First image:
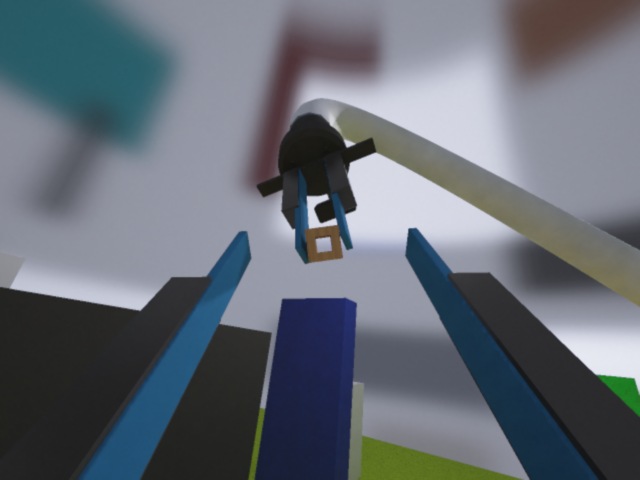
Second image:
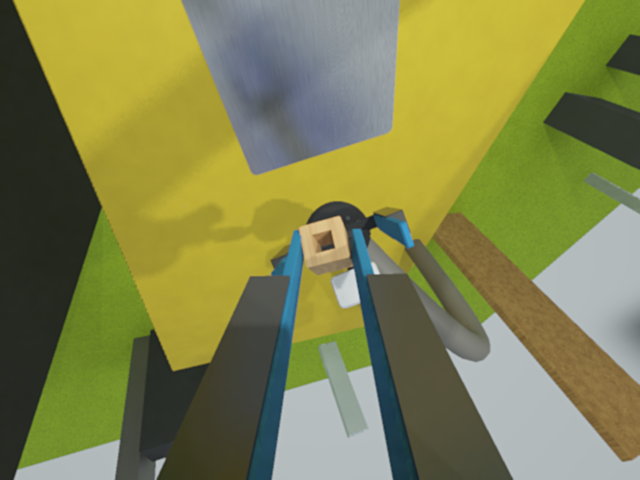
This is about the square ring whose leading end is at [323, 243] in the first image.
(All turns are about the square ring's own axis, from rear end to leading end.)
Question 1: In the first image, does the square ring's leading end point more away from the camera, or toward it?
Toward
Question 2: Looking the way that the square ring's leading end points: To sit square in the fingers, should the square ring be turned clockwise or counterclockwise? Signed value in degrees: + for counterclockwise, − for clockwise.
-11
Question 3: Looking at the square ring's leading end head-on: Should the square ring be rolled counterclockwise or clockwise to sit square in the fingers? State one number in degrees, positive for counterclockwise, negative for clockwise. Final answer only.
+11
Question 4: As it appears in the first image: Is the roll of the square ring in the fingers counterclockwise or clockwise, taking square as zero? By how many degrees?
Clockwise, 11 degrees
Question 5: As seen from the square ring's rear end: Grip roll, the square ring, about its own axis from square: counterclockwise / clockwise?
Counterclockwise
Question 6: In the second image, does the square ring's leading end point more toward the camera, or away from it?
Away
